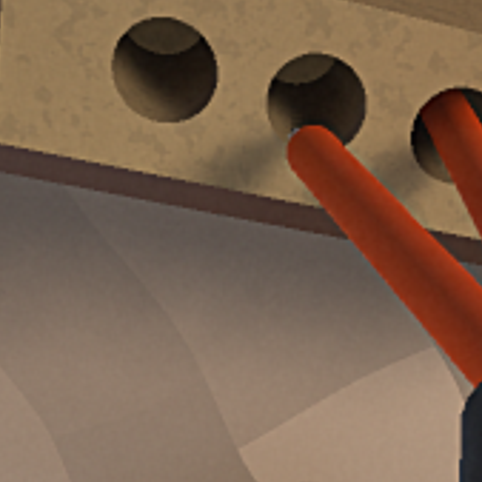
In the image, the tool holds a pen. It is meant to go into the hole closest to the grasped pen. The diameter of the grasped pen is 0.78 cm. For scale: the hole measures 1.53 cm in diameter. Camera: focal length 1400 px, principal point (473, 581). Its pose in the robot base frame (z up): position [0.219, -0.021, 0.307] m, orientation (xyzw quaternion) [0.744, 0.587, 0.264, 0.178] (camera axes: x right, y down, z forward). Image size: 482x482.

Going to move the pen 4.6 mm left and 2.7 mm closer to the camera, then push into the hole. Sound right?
No. That move goes the wrong way. Swing the pen's rear end 10 deg left, pivoting on its leading end. Move the pen 4.6 mm right and 2.7 mm closer to the camera. Then slide it straight in.
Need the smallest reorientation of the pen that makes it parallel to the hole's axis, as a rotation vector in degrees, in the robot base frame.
[10, 0, 0]
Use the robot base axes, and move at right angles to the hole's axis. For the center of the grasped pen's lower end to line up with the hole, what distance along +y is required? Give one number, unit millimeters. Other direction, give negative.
4.5
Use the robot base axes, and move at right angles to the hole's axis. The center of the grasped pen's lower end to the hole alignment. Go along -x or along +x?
-x
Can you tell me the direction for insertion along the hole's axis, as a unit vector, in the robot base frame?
[0.00, 0.00, -1.00]
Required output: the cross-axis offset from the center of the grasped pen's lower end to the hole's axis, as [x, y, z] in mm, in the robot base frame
[-2.9, 4.5, 0.0]
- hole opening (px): (316, 104)
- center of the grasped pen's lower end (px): (292, 130)
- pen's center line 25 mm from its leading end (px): (337, 180)
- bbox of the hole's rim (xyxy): [266, 53, 366, 154]
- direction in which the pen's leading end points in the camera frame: [-0.35, -0.52, 0.78]
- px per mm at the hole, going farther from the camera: 6.7
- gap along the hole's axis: 0.2 mm
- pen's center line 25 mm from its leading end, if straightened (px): (307, 188)
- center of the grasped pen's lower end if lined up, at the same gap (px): (317, 105)
